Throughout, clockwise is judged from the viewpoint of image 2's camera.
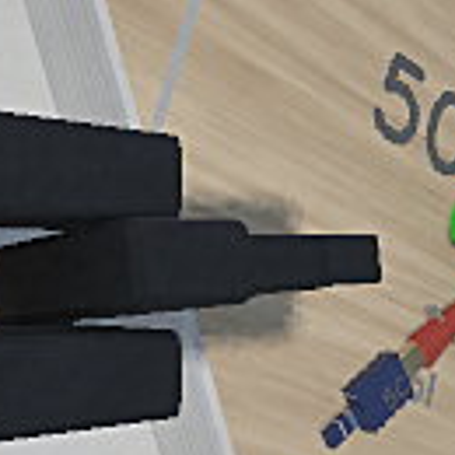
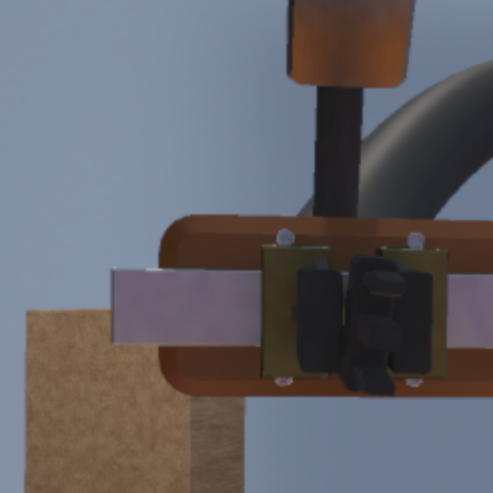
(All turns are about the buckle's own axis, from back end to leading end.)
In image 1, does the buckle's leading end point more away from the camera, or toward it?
Away
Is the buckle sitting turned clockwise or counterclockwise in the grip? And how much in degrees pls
Clockwise, 6 degrees
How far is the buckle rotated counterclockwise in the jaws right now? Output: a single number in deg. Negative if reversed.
-6
